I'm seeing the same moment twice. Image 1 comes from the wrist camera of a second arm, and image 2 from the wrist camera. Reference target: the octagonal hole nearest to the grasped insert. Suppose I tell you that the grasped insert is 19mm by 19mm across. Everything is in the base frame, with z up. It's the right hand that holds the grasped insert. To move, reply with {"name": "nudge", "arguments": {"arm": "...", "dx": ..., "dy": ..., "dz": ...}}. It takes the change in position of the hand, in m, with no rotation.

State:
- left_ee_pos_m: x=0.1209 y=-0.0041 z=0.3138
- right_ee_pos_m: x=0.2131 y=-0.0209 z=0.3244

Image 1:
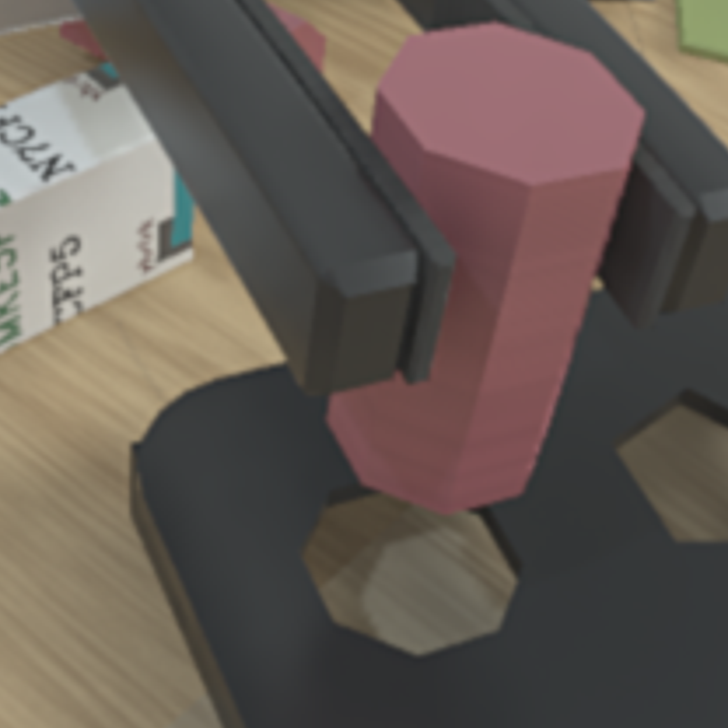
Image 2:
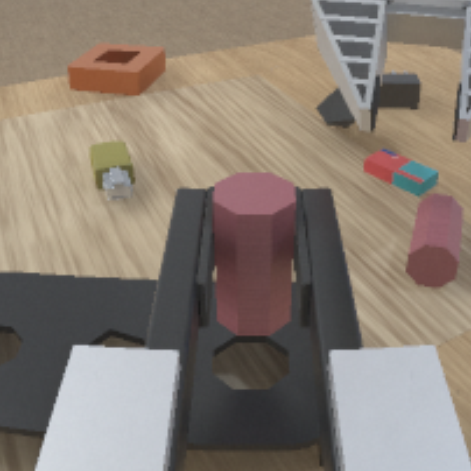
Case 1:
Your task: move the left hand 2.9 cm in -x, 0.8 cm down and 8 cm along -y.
{"name": "nudge", "arguments": {"arm": "left", "dx": -0.0290, "dy": -0.0800, "dz": -0.0080}}
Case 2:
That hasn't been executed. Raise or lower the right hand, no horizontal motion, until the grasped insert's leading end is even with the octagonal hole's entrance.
{"name": "nudge", "arguments": {"arm": "right", "dx": 0.0000, "dy": 0.0000, "dz": -0.0204}}
